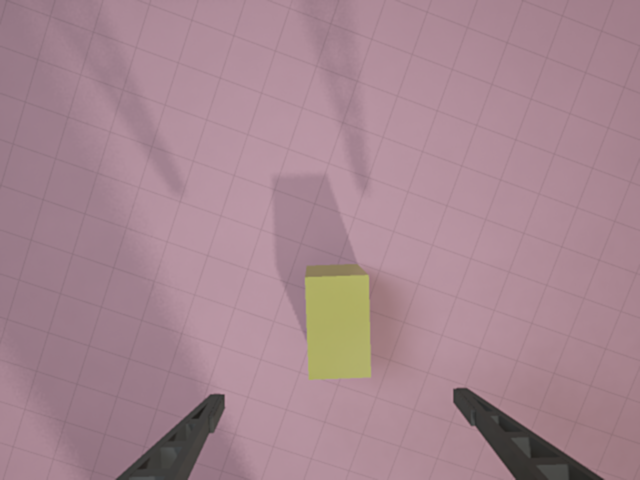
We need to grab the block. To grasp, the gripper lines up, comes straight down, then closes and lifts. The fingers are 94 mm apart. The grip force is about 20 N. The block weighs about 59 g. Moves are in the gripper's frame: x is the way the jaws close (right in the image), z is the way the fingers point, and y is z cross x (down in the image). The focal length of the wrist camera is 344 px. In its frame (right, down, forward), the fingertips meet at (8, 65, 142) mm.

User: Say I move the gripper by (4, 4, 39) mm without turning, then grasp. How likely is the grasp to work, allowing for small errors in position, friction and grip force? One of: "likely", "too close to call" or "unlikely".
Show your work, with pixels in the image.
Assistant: Open fingertips: (252, 368) and (430, 364)
Their height above the table: 30 mm
Way in: clear.
The fingers overlap it by 10 mm from their tips.
Width at the pads: 30 mm
Once gripped, the pads press on it head-on.
Weight: about 59 g
Center of mass: (335, 316), 25 mm horizontally from the middle of where it's gripped
The pads can hold that.
Answer: likely

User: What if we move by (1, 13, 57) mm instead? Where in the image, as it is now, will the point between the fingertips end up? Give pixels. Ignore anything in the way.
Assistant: (334, 367)

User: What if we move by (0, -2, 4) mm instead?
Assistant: (339, 388)

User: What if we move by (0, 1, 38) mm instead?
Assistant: (334, 362)

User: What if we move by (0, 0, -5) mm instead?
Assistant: (340, 404)

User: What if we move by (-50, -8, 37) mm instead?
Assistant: (237, 346)

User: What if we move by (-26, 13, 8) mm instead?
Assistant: (278, 418)
